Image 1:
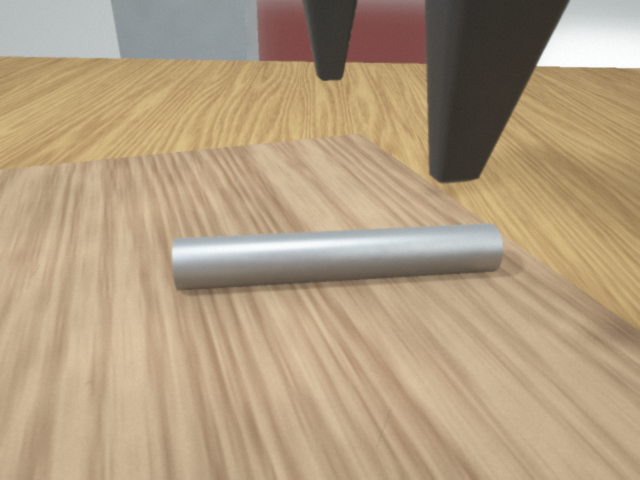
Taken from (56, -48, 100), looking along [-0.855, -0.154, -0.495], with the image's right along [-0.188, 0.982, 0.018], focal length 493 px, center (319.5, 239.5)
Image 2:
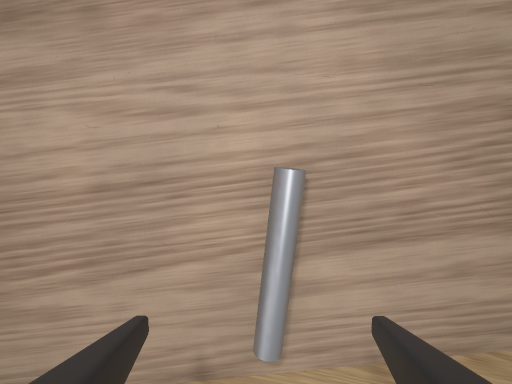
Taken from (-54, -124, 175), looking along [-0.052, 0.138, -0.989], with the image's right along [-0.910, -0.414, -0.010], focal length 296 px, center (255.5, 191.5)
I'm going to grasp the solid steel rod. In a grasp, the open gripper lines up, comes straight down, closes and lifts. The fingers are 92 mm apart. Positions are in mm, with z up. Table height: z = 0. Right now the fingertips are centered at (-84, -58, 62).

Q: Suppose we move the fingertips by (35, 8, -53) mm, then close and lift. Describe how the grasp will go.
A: A finger hits the solid steel rod on the way in.
